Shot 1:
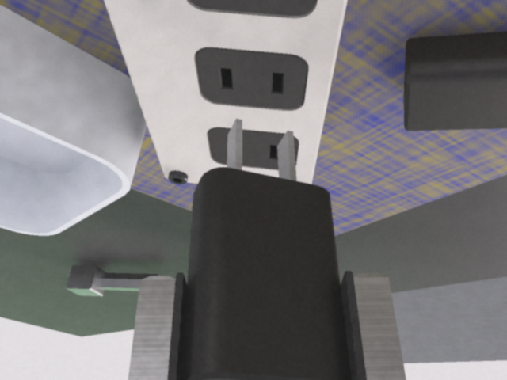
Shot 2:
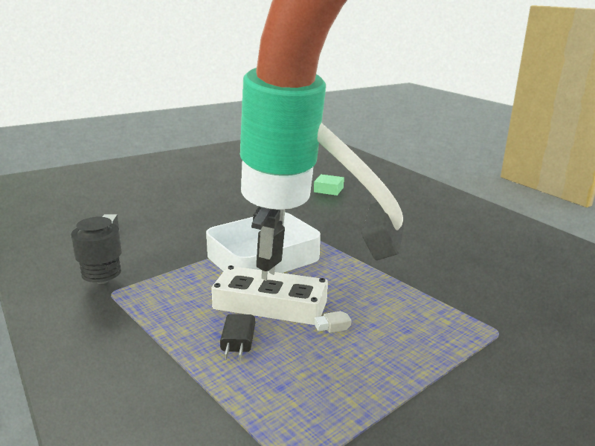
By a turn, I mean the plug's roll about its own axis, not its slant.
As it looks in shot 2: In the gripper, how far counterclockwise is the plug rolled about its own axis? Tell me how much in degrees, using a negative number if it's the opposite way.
-20
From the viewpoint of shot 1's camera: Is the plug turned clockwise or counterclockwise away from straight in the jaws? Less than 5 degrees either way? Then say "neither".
Clockwise
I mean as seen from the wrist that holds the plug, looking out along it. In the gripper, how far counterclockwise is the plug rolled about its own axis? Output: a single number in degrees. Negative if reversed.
-20
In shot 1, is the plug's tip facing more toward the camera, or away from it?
Away
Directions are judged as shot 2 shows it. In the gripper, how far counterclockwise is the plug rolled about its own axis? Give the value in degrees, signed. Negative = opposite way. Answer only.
-20
